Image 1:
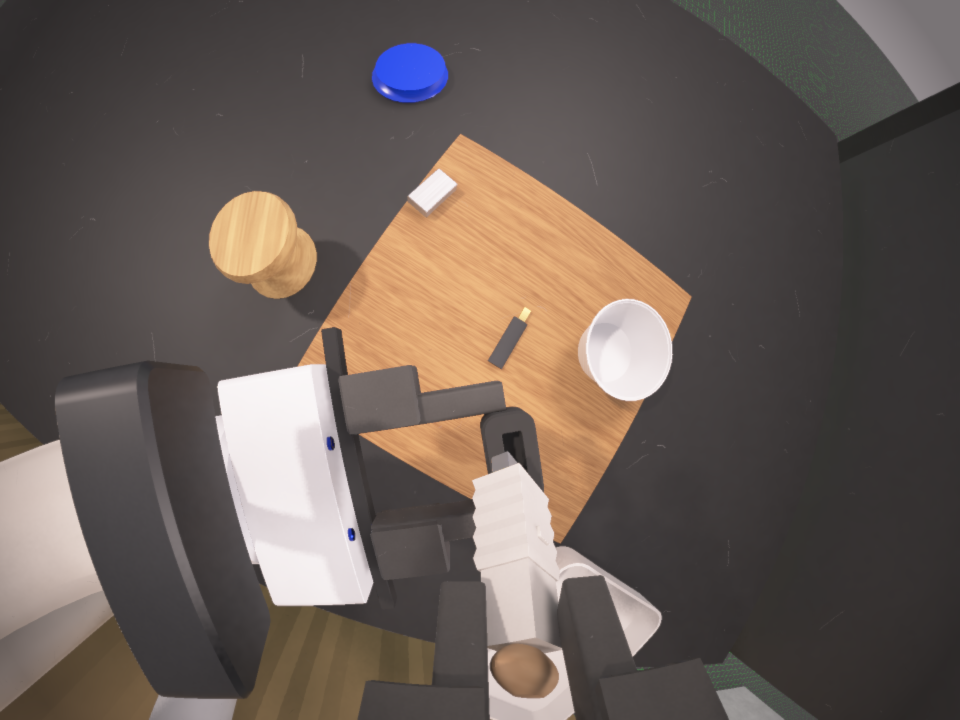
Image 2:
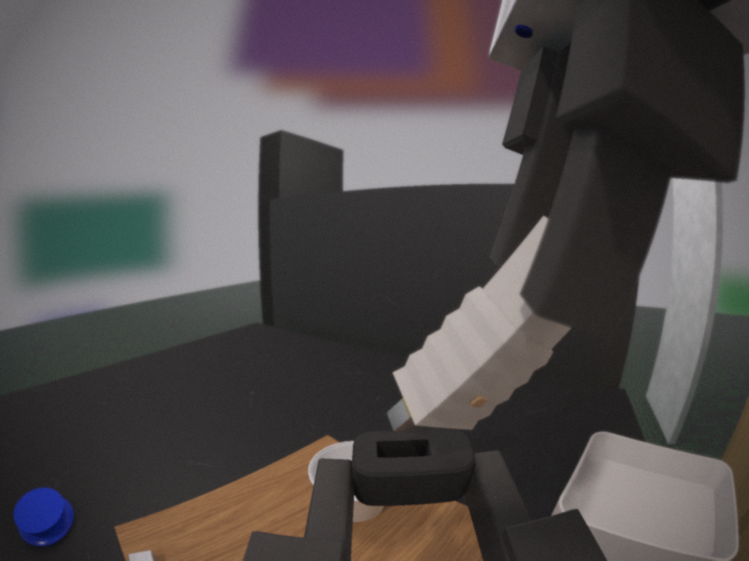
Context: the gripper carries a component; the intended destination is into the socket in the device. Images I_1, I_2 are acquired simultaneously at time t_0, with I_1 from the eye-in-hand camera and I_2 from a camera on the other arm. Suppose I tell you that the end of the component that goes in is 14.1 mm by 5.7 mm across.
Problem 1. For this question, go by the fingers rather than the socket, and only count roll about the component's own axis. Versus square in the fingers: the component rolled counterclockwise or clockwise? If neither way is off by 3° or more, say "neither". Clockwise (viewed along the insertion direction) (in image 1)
counterclockwise

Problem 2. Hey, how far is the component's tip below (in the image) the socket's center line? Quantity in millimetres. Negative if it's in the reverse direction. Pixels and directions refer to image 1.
1.1

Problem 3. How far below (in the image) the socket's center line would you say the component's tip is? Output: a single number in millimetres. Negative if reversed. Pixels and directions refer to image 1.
1.1

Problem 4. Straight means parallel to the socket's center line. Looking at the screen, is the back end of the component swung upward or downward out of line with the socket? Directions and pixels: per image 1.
downward

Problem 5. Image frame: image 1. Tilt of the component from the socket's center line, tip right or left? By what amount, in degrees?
1° right

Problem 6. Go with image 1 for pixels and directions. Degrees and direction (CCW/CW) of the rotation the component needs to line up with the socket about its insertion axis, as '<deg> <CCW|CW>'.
22 CW

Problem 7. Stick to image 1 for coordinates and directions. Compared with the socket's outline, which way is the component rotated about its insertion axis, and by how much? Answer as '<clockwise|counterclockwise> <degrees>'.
counterclockwise 22
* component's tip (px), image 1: x=509, y=465
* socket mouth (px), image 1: x=514, y=453
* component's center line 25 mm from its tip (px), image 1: x=516, y=533
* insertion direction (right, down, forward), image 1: [-0.05, 0.01, 1.00]
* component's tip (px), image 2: x=409, y=424
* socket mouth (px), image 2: x=403, y=448
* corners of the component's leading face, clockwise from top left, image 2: x=387, y=413, x=422, y=418, x=429, y=434, x=393, y=431
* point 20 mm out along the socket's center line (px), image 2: x=407, y=395
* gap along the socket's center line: 12.6 mm
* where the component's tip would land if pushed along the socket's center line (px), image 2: x=406, y=456
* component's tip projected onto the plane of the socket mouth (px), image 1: x=505, y=457

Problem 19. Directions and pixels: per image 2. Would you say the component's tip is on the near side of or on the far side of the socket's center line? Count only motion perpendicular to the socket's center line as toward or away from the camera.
near side

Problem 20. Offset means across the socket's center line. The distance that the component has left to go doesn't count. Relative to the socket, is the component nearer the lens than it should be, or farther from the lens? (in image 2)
Nearer
